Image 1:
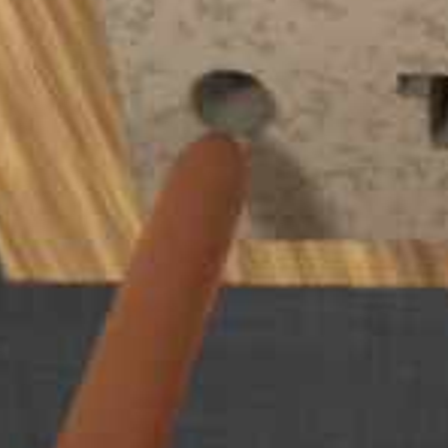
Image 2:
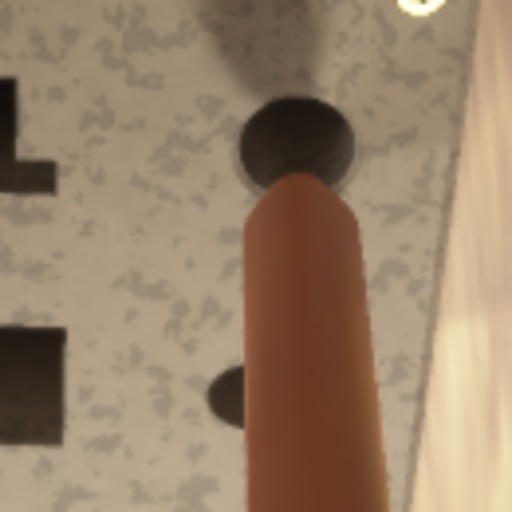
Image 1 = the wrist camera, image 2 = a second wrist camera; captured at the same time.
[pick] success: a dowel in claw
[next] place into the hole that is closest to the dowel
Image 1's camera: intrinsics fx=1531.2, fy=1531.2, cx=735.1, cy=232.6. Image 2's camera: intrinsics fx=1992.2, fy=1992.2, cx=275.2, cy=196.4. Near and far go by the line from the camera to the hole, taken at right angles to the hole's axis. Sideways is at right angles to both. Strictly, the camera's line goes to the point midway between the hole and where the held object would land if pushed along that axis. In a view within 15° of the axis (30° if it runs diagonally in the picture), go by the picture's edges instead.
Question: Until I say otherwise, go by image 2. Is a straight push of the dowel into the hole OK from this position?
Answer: Yes. It's lined up and straight, so push it straight in.
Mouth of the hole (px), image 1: [232, 108]
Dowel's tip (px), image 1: [218, 149]
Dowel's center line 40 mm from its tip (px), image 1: [133, 386]
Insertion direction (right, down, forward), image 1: [-0.05, -0.63, 0.78]
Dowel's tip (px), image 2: [299, 201]
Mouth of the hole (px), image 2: [297, 151]
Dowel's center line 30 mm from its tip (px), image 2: [312, 419]
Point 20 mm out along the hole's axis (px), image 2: [305, 276]
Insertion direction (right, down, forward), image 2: [-0.02, -0.51, 0.86]
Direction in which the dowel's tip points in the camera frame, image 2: [-0.02, -0.50, 0.86]
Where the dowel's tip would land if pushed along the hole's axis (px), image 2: [295, 150]
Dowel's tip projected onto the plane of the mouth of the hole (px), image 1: [233, 108]
